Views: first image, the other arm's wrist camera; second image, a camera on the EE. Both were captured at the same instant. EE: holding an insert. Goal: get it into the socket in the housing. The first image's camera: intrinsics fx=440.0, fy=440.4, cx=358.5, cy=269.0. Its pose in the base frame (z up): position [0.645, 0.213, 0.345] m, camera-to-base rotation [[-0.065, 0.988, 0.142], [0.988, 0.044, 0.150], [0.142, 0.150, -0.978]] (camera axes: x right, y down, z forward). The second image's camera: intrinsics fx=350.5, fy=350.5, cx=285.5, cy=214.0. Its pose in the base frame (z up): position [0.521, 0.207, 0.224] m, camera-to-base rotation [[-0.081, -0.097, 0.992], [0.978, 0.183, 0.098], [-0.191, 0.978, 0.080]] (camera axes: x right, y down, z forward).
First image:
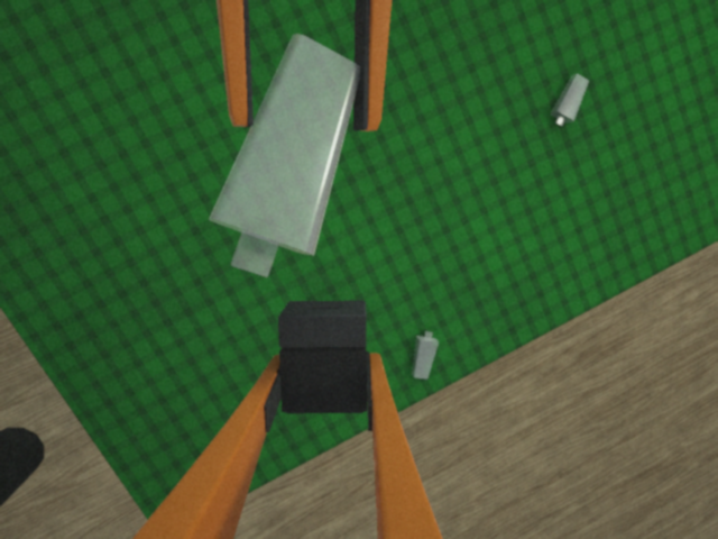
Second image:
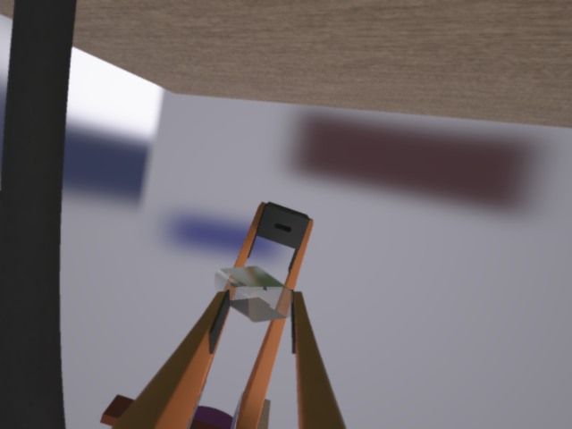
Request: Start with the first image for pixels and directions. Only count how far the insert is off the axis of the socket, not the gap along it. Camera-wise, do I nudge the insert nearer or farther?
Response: farther

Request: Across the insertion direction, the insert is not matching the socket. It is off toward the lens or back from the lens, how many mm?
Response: Toward the lens, 22.5 mm.

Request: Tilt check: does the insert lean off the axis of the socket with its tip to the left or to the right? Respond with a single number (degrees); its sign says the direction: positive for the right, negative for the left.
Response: -21

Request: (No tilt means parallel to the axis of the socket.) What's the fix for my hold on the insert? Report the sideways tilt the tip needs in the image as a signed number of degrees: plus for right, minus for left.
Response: 21°

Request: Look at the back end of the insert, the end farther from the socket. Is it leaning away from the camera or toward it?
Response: Away

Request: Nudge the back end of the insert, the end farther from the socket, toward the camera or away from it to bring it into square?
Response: Toward the camera

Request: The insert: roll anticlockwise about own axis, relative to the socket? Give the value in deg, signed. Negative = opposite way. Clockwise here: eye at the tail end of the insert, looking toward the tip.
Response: 19

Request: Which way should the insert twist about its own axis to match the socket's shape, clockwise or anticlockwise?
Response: Clockwise

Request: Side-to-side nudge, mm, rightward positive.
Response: 15.0 mm

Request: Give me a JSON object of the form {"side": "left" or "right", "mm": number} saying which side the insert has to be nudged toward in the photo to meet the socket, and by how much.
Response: {"side": "right", "mm": 15.0}
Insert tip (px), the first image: [249, 271]
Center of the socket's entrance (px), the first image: [324, 307]
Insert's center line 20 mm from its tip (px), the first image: [285, 167]
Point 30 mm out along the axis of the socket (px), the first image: [321, 179]
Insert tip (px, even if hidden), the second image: [235, 280]
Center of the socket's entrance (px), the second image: [282, 227]
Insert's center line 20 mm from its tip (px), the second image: [249, 290]
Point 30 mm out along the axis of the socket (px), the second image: [282, 238]
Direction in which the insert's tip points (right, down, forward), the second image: [-0.38, 0.00, 0.92]
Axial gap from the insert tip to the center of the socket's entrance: 12.9 mm
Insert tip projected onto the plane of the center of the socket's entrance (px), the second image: [239, 272]
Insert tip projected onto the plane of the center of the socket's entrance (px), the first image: [252, 340]
